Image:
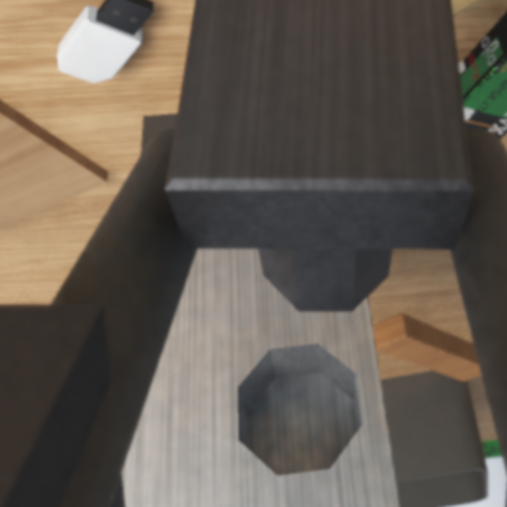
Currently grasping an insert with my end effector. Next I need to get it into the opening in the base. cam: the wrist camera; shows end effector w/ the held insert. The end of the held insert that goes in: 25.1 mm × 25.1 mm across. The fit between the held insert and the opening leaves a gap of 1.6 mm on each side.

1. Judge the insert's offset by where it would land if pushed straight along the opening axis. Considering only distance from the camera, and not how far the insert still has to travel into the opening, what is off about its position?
It is too far from the camera

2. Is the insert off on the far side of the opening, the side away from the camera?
Yes

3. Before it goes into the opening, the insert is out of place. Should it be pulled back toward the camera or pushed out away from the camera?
Pulled back

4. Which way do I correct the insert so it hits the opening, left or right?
left

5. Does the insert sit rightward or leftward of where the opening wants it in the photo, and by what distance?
Rightward, 8.4 mm

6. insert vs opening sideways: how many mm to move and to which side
8.4 mm, left

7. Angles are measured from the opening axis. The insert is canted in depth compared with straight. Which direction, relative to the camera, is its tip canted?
Away from the camera

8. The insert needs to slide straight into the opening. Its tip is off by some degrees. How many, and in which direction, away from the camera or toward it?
3.9 degrees, away from the camera.
